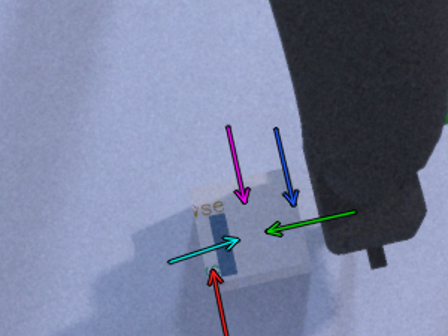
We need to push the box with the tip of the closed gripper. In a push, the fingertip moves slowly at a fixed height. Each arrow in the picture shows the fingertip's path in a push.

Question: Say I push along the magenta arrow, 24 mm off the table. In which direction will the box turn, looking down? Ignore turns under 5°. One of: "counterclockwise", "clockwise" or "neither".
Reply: neither
